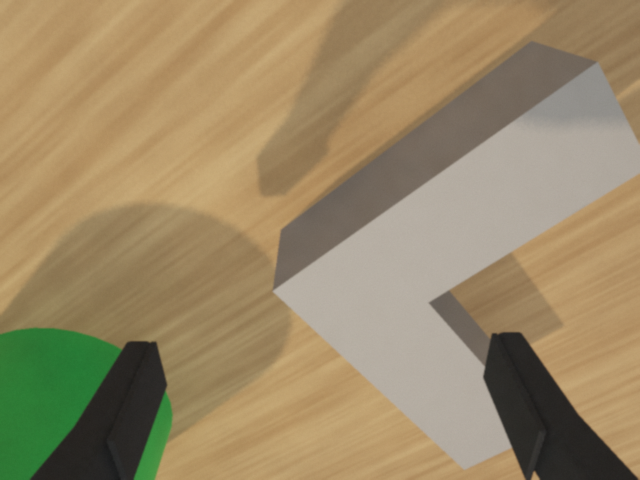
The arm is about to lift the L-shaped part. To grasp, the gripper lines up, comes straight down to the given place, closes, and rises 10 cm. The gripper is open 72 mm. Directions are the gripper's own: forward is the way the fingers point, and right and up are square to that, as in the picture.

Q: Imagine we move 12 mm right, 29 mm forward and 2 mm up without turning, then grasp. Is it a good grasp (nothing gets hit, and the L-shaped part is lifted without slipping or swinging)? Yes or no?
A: Yes

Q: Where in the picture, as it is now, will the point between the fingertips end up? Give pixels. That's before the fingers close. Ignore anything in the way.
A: (366, 277)

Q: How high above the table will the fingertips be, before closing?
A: 21 mm
